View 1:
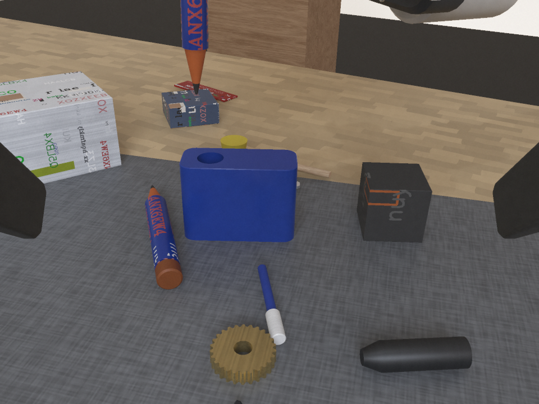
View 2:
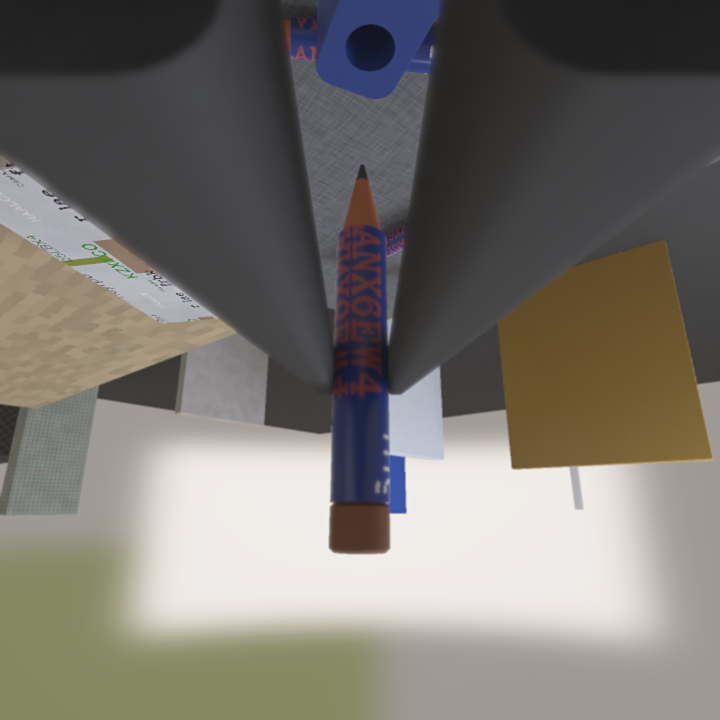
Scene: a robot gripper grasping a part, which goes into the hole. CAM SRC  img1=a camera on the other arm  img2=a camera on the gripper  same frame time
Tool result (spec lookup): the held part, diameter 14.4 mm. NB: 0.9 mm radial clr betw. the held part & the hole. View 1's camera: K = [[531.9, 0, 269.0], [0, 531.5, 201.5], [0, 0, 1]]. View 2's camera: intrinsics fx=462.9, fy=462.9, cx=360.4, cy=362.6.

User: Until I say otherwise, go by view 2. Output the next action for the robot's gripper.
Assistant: Move the part 3 mm right and 6 mm to the near side. Then slide it straight in.
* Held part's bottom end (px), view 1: (196, 94)
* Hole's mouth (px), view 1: (210, 157)
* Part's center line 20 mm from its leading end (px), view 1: (195, 59)
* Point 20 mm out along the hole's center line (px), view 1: (209, 127)
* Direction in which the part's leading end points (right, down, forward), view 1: [-0.05, 0.87, 0.49]
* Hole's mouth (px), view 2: (370, 49)
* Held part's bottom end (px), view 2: (362, 165)
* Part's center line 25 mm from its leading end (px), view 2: (361, 235)
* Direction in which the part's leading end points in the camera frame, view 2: [0.01, -0.95, 0.32]
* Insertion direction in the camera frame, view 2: [0.00, -0.96, 0.29]
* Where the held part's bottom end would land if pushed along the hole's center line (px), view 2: (362, 65)
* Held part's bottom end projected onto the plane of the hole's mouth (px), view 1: (199, 157)

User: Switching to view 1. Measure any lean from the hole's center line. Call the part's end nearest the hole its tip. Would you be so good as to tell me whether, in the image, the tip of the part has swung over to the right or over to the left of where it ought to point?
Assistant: It has swung 2° over to the left.
